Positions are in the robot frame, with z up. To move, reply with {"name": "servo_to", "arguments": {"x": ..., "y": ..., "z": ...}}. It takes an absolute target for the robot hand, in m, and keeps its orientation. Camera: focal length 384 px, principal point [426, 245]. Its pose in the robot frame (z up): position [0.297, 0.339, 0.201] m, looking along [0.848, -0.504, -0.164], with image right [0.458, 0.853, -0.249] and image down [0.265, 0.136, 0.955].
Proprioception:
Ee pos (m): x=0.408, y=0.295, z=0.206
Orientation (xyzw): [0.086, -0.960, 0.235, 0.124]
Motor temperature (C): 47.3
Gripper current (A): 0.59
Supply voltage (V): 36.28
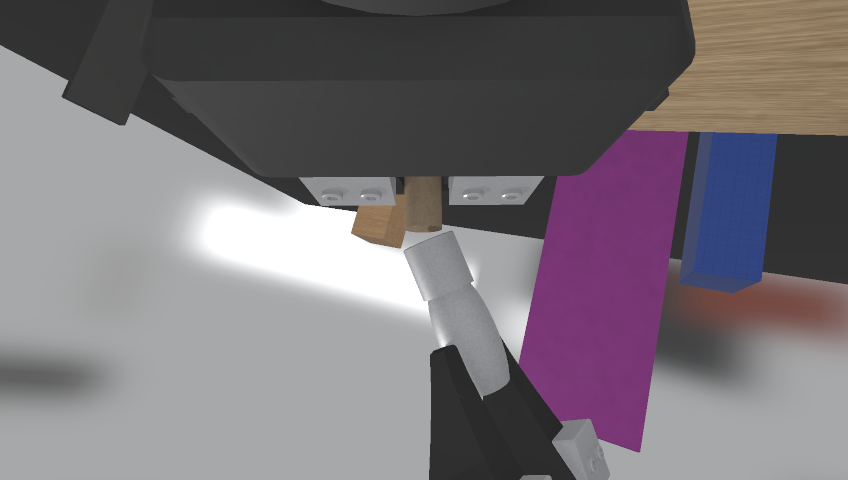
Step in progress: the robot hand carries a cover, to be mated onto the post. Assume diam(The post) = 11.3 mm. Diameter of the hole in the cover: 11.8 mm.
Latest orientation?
[0.086, -0.960, 0.235, 0.124]
